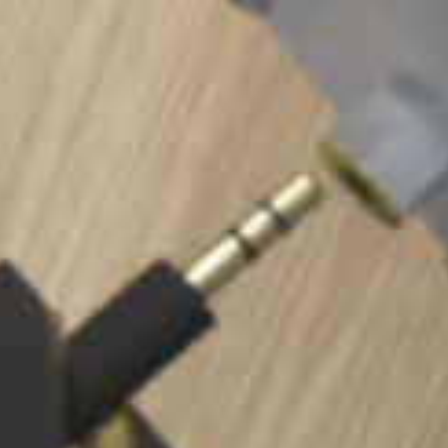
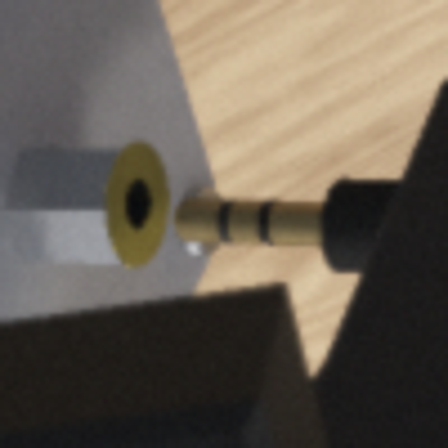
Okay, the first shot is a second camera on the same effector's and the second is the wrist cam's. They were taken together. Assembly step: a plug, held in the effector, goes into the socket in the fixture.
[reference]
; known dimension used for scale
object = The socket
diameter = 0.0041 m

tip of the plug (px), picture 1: [313, 182]
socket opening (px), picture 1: [358, 185]
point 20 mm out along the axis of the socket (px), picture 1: [180, 343]
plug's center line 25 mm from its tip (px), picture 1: [87, 376]
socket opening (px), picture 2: [137, 204]
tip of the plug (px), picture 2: [180, 219]
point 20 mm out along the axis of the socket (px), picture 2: [368, 205]
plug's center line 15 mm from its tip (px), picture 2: [351, 225]
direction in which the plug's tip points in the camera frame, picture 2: [-0.94, 0.01, 0.34]
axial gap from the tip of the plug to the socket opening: 2.5 mm
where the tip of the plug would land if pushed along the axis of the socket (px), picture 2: [153, 218]
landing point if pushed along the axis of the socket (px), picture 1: [336, 162]
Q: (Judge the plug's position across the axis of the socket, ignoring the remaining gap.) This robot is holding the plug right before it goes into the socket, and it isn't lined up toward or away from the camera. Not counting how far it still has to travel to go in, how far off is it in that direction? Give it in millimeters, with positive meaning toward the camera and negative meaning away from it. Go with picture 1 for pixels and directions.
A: -0.6 mm
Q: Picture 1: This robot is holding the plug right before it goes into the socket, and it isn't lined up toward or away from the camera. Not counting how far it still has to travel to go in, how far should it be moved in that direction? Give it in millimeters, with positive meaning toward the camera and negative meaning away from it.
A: +0.6 mm
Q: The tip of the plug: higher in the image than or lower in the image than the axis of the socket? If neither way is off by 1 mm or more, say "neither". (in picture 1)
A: higher
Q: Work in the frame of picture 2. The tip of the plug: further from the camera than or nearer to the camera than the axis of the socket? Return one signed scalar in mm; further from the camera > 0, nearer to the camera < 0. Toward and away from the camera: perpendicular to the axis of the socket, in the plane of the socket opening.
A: 2.5
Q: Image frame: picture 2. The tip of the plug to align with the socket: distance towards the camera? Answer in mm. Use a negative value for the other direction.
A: 2.5
